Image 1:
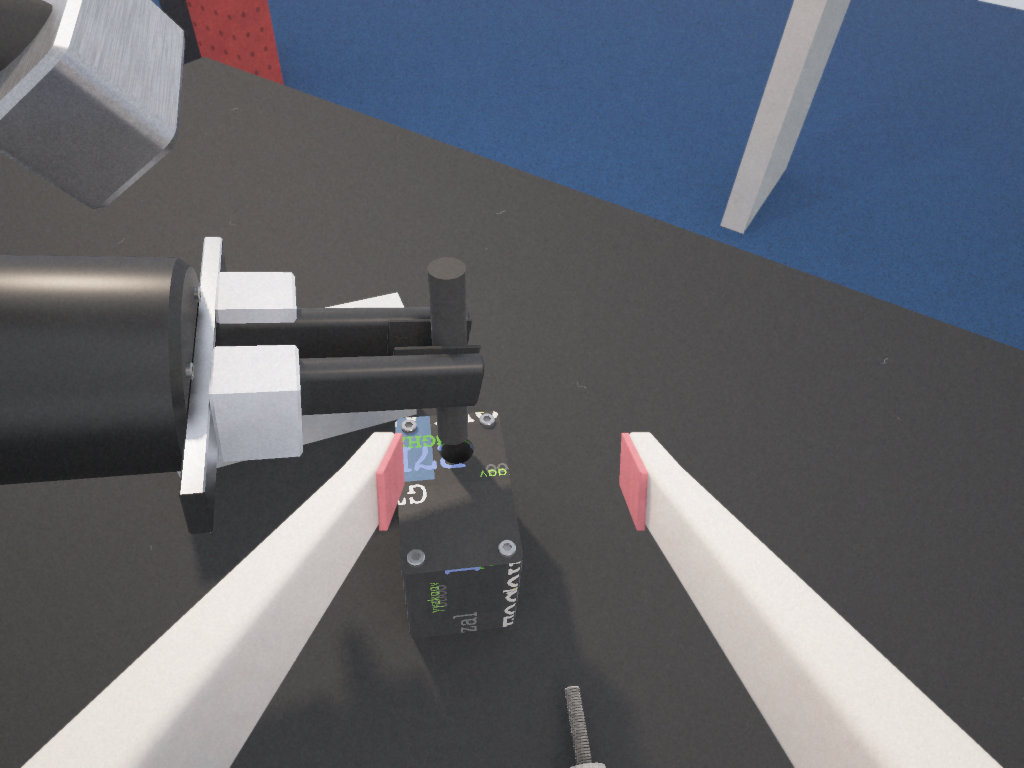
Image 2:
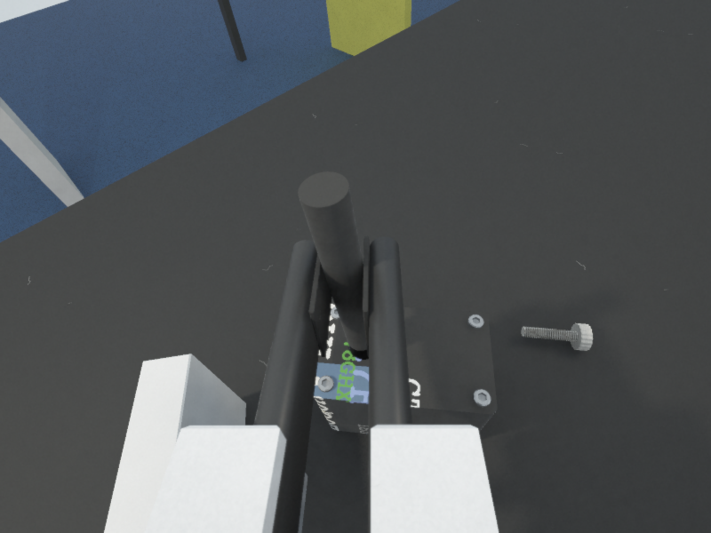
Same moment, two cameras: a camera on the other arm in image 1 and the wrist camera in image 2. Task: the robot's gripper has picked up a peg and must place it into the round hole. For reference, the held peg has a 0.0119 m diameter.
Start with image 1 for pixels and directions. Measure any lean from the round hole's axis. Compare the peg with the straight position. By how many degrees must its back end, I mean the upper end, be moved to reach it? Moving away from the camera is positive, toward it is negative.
-2.2°
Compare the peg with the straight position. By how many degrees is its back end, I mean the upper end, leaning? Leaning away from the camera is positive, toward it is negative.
+2.2°
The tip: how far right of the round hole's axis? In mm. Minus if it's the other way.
-1.4
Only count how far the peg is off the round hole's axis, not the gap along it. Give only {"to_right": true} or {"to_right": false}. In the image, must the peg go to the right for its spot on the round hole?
{"to_right": true}
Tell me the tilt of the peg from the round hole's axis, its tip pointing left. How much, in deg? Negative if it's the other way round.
-0.8
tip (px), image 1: (452, 433)
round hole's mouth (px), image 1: (456, 449)
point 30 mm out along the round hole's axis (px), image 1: (456, 400)
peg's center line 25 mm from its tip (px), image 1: (451, 388)
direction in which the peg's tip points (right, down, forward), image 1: [-0.04, 0.71, 0.70]
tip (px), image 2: (361, 336)
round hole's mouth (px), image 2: (364, 344)
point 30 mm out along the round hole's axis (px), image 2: (359, 308)
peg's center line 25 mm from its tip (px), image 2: (353, 305)
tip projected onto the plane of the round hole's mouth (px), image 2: (363, 347)
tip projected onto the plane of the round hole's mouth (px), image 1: (453, 449)
